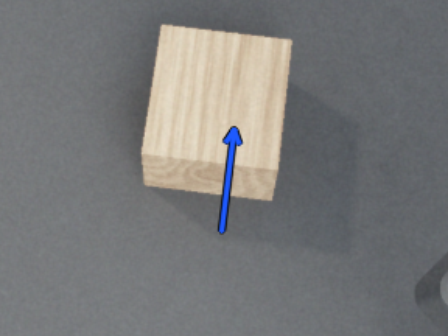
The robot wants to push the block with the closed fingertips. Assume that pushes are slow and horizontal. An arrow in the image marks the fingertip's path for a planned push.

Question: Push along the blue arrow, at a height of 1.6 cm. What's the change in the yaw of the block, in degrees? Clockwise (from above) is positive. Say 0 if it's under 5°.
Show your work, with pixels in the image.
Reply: The push goes from [221, 230] to [234, 129].
In the image, it goes mostly up.
The center of mass is at [217, 113].
The push's line passes right of the center of mass.
Pushing up, right of the center of mass, turns it counterclockwise.
Answer: -16
